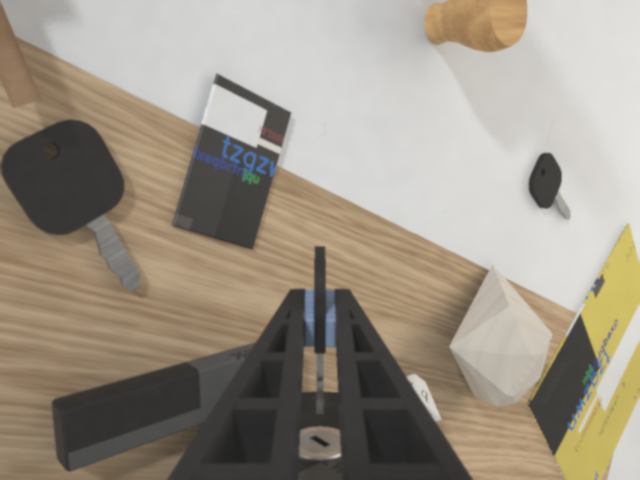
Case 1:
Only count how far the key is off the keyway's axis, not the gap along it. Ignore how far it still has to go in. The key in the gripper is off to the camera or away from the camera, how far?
Away from the camera, 0.9 mm.
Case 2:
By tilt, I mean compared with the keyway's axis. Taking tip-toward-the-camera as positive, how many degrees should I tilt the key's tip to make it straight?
9 degrees
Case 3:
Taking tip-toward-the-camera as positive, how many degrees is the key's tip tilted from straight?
-9 degrees
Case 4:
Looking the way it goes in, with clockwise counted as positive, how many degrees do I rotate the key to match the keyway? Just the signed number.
-41
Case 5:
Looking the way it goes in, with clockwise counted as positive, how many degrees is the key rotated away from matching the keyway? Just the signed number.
+41
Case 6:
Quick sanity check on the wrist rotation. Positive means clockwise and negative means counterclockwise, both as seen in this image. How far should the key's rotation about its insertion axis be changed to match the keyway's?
-41°
